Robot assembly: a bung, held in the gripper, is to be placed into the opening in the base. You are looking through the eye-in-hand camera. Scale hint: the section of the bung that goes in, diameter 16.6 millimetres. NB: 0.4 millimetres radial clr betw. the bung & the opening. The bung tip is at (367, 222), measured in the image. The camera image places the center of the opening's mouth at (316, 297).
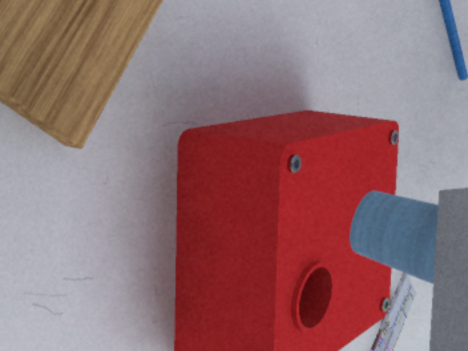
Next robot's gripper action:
Tilt the bung's rear end 6 deg toward the top of the picture, pivoting on its tip. Move the bung 21.1 mm toward the bottom of the picture and 39.0 mm further from the camera. Then slide it straight in.
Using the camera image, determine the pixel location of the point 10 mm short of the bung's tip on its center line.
(405, 234)
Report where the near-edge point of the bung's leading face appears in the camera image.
(353, 217)
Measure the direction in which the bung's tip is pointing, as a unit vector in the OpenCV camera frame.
[-0.88, -0.21, 0.43]
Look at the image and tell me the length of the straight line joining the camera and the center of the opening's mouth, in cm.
22.0 cm
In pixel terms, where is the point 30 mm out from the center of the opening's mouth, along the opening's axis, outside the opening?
(410, 320)
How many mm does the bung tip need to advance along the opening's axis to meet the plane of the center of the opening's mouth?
30.4 mm
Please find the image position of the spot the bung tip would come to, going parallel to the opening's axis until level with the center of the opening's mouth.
(259, 201)
